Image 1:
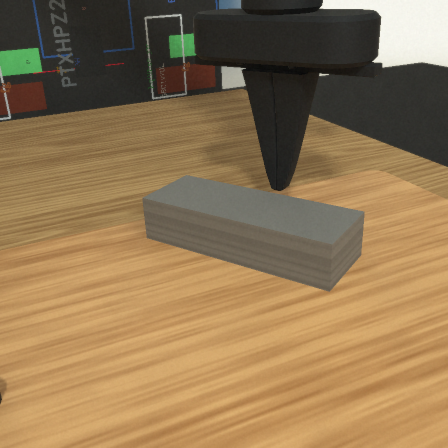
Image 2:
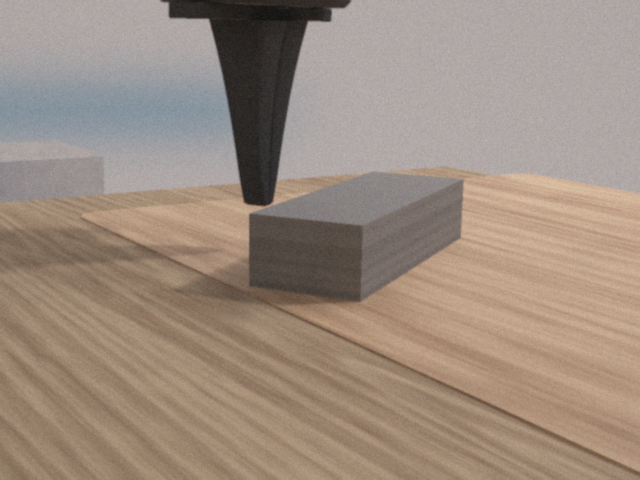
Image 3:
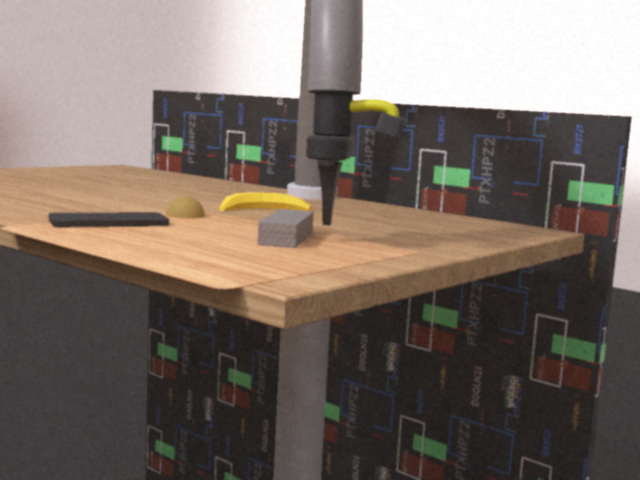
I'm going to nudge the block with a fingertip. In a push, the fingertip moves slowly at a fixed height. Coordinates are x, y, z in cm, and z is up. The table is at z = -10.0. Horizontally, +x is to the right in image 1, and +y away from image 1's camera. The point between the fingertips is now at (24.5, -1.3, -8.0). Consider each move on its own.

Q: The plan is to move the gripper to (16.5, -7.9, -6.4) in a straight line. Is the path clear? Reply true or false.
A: false

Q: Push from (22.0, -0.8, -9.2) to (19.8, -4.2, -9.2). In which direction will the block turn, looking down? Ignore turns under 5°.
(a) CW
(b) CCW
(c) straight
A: b

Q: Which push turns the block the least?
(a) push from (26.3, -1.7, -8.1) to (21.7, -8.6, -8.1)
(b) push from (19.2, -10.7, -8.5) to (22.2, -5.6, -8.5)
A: (b)

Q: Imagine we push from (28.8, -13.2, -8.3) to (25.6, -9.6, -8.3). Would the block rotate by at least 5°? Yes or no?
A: No

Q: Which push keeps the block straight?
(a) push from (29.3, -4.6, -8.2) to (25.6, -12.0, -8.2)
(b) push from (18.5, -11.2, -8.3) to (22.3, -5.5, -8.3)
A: (b)

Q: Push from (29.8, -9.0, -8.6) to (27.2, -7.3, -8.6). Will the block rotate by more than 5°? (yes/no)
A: no

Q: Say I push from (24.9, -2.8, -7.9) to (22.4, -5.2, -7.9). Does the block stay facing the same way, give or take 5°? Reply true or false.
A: true

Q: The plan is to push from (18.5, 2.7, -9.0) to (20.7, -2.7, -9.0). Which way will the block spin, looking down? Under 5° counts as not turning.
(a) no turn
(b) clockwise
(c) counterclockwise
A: c

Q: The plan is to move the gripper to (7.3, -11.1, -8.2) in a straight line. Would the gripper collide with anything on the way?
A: Yes

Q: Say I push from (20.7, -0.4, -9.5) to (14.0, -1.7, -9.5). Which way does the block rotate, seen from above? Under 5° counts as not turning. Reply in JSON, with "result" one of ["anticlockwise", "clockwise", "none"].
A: {"result": "anticlockwise"}

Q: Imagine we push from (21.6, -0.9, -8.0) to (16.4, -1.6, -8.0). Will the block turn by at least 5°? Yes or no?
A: Yes
